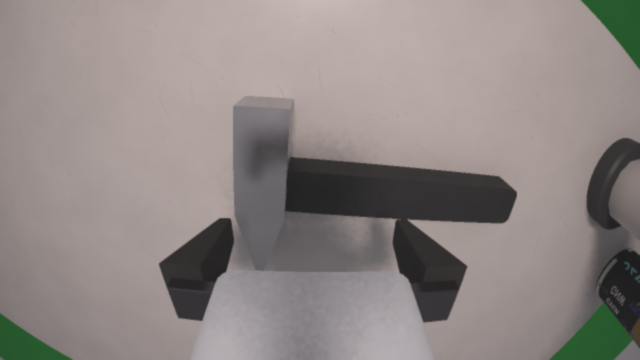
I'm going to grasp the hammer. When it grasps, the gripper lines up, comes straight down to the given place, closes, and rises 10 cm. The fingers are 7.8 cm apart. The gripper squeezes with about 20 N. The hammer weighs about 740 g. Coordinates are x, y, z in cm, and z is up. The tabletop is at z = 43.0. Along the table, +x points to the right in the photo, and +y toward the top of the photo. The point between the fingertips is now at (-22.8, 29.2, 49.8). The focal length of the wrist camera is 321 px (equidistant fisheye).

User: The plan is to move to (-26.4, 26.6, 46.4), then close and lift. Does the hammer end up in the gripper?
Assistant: No
